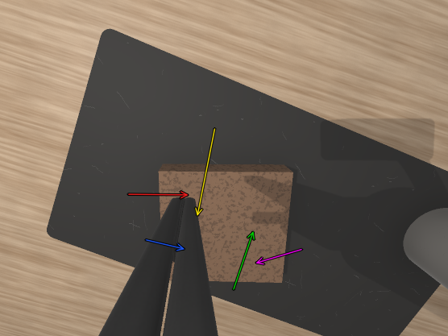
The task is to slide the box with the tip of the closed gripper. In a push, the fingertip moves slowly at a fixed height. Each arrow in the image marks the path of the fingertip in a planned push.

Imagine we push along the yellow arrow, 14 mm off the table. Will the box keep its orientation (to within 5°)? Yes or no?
No
